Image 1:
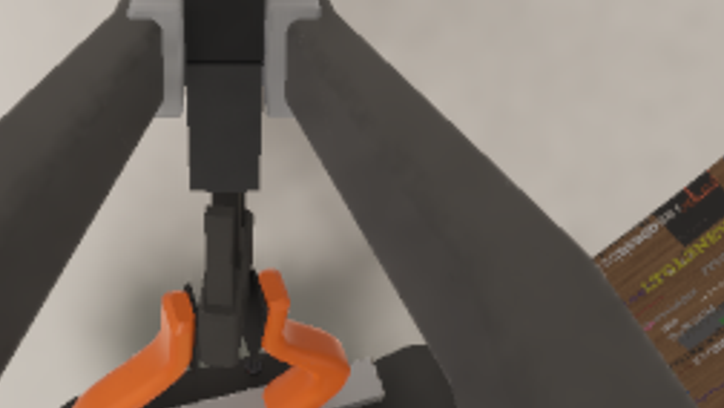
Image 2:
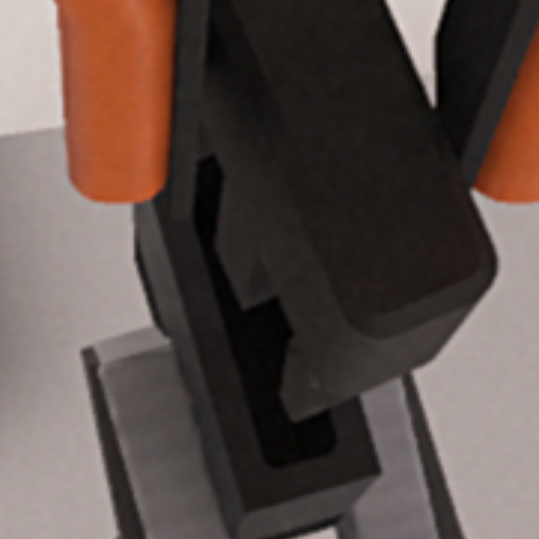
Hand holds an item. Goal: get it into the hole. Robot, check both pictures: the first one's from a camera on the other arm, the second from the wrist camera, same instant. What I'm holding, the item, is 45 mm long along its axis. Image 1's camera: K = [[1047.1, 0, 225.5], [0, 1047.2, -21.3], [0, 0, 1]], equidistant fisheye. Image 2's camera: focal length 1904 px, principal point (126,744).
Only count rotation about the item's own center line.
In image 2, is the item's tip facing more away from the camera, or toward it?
Away
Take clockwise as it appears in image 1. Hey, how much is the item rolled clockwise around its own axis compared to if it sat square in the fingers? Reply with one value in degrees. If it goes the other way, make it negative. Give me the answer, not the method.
24
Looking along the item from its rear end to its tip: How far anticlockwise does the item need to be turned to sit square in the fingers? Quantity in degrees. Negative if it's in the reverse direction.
-24
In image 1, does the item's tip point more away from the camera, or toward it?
Toward
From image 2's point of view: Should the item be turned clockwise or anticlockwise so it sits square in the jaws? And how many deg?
Clockwise, 24 deg
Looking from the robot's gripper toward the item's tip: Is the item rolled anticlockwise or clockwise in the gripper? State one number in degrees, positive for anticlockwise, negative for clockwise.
24
